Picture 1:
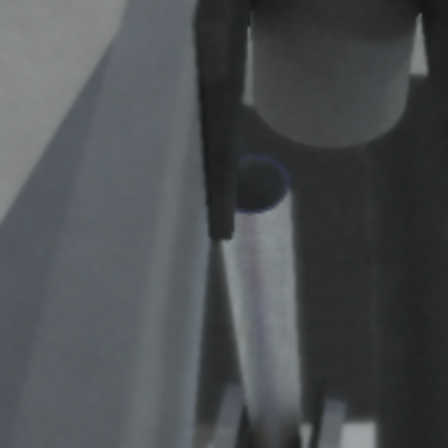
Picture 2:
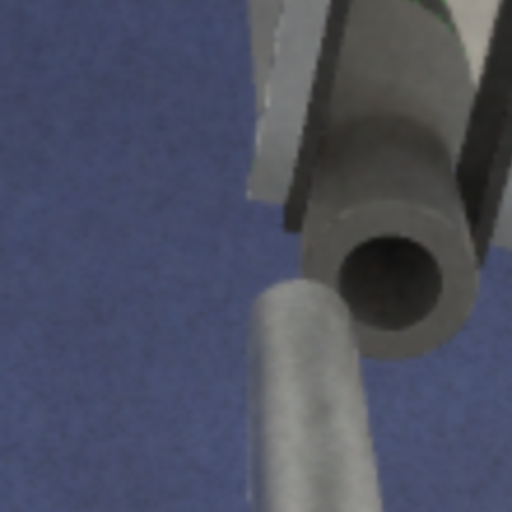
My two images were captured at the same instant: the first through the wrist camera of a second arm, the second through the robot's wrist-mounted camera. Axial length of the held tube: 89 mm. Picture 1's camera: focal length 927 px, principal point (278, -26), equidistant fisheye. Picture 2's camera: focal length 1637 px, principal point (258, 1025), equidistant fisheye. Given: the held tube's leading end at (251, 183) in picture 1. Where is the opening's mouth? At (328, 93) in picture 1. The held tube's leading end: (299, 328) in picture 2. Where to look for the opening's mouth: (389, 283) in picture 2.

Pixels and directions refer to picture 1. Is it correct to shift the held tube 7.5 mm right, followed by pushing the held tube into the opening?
No. Swing the held tube's back end 3° left, pivoting on its tip. Then make that move, and slide it straight in.
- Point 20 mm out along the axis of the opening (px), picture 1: (319, 222)
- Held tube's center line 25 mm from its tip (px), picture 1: (263, 306)
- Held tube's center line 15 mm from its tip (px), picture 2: (307, 419)
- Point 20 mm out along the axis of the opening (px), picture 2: (399, 381)
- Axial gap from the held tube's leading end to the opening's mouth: 13.6 mm
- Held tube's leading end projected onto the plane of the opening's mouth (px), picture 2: (301, 265)
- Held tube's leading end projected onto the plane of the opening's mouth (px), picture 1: (250, 92)
